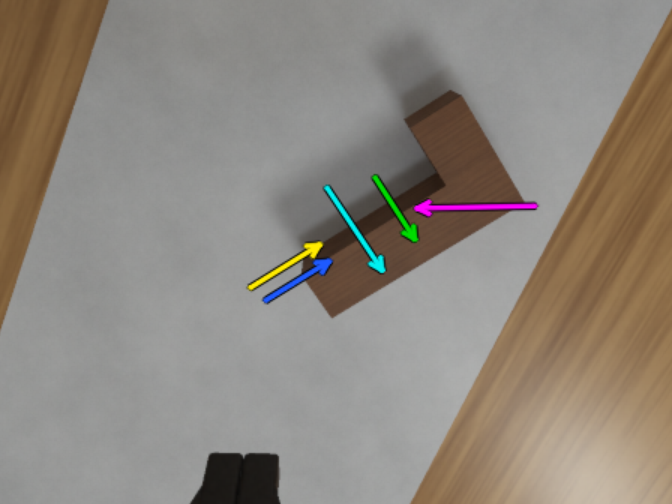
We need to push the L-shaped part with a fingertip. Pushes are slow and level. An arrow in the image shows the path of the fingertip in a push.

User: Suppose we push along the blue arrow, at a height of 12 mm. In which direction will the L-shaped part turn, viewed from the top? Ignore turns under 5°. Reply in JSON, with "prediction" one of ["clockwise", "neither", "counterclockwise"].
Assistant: {"prediction": "neither"}
